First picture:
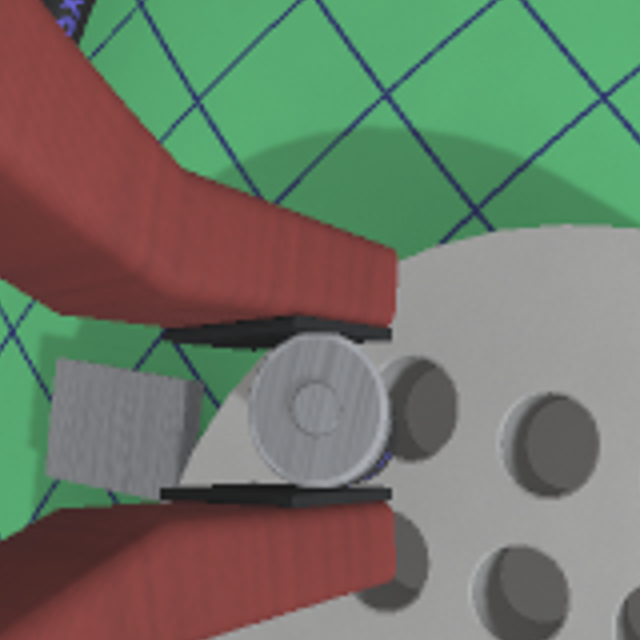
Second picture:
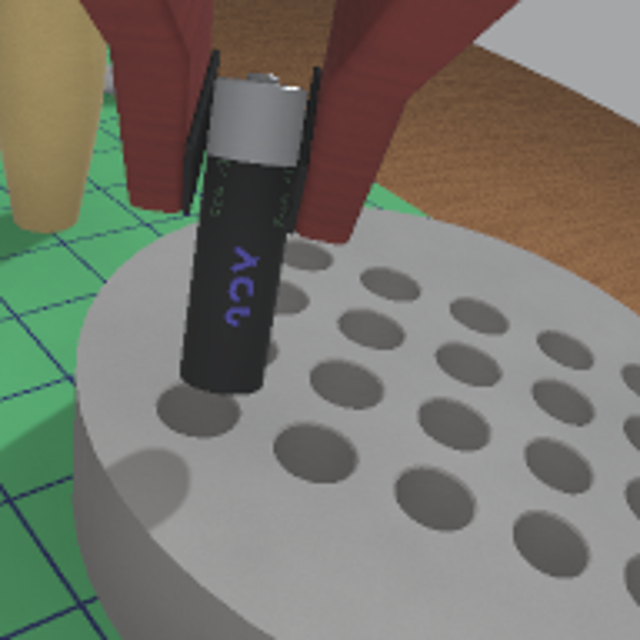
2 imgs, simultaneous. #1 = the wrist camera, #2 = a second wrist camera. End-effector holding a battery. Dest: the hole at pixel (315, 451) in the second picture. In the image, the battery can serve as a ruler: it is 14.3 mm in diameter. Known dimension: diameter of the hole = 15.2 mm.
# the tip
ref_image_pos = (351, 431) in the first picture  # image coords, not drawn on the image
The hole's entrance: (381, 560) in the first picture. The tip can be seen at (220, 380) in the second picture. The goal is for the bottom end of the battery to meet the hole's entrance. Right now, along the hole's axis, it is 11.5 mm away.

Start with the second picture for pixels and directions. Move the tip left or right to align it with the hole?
right
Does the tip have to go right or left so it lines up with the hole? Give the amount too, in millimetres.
18.8 mm right
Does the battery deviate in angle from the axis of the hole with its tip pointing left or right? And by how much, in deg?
3 degrees right
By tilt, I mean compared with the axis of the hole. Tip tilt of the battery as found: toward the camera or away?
As found, the tip is tilted 17° toward the camera.
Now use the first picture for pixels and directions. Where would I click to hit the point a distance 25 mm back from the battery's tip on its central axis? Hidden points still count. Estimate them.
(337, 422)
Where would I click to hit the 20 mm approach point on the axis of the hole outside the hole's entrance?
(335, 577)
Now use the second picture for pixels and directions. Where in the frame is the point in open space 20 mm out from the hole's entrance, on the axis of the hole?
(341, 362)
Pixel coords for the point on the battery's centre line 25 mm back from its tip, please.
(241, 236)
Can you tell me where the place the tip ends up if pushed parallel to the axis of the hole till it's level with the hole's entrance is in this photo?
(211, 431)
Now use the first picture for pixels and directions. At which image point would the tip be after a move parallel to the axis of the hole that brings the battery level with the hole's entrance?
(376, 432)
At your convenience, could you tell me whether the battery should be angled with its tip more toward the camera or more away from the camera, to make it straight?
Toward
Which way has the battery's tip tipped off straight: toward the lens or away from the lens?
Away from the lens, by 17°.
